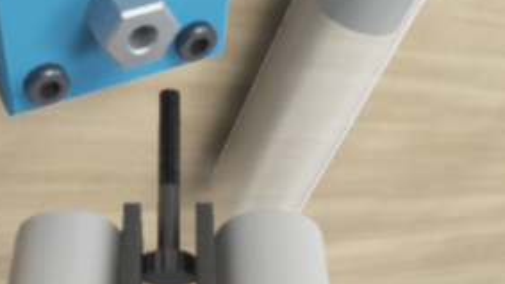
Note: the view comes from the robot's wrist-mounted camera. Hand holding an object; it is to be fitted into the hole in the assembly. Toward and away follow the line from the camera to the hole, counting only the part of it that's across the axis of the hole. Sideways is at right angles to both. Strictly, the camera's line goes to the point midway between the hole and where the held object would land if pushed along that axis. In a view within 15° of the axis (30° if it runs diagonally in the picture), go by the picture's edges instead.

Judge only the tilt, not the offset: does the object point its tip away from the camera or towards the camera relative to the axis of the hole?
towards
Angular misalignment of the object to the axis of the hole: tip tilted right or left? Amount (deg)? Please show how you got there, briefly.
Tip at [169, 93]
20 mm back along its center line: [168, 232]
If it were straight, that would be at [238, 202]
The difference has a component of 75.7 px left
At about 8.07 px/mm, that's 75.7 / 8.07 = 9.4 mm
Its rear end leans asin(9.4 / 20) = 28° that way, so its tip points right
=> right, 28 degrees
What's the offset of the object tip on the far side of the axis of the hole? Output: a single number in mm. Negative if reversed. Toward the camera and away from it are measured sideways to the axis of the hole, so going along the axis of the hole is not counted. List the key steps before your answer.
Tip at [169, 93], hole at [142, 39]
Gap along the axis ≈ 2.6 mm
Pushed straight in, it lands at [161, 80]
Its miss has a component of 45.0 px away from the camera
Scale that way ≈ 5.13 px/mm
Offset = 45.0 / 5.13 = 8.8 mm
=> 8.8
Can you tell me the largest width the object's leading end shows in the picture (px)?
22 px
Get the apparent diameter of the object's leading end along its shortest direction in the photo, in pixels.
11 px
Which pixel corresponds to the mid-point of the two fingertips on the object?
[169, 232]
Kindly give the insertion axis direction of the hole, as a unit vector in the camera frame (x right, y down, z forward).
[-0.43, -0.75, 0.50]
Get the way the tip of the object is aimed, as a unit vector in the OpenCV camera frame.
[0.00, -0.93, 0.36]
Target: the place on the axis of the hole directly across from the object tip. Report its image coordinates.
[151, 52]
